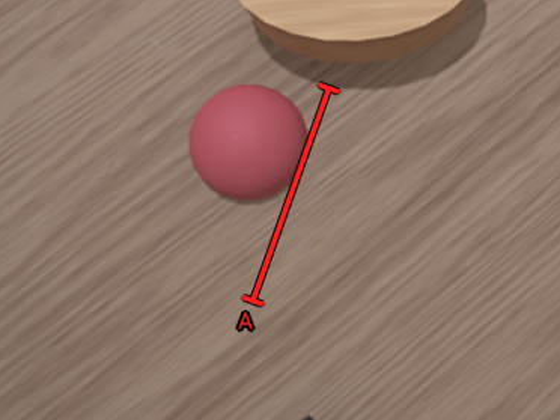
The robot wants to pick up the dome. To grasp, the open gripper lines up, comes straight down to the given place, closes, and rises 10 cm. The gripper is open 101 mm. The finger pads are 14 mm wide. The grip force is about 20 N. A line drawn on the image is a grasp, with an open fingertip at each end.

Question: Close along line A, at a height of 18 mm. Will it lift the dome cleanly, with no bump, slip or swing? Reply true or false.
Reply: false
